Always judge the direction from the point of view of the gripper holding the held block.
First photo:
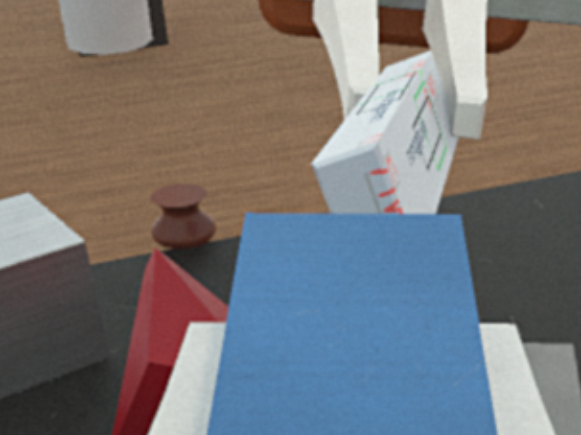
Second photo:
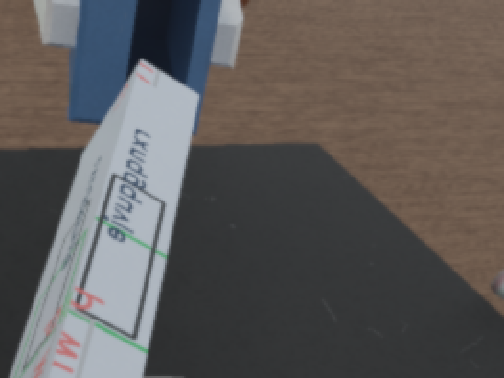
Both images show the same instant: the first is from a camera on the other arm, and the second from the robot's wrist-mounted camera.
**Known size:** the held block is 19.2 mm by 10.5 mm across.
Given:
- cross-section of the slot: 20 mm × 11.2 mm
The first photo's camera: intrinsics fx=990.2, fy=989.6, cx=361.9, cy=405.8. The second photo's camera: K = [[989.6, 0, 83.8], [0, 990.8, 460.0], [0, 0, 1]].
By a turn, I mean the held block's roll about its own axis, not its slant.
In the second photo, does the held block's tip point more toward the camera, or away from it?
Away

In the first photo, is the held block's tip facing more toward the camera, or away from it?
Toward

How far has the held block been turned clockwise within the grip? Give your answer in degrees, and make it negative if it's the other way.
+26

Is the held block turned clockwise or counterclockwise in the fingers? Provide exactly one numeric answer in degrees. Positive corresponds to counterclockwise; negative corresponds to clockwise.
-26
